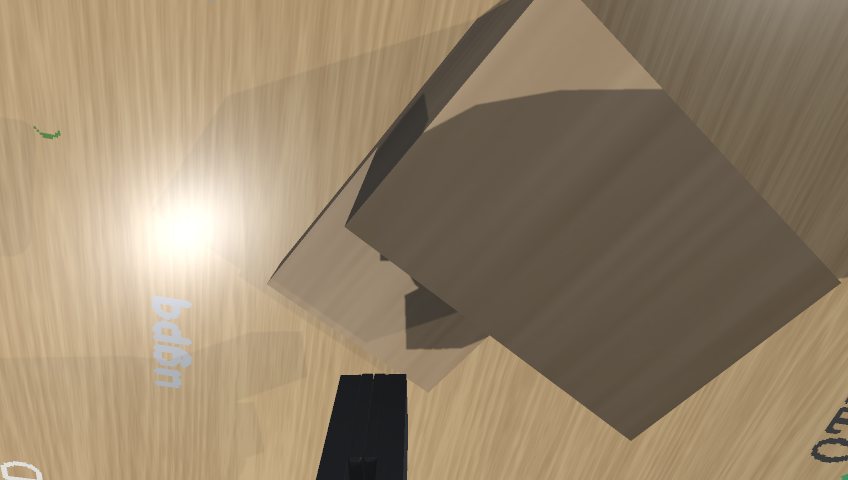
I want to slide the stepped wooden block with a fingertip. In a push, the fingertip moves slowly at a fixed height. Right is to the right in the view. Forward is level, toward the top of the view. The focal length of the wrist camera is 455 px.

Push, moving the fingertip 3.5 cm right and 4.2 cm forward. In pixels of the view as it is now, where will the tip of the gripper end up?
(557, 216)

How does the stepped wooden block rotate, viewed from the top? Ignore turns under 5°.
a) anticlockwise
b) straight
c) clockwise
a
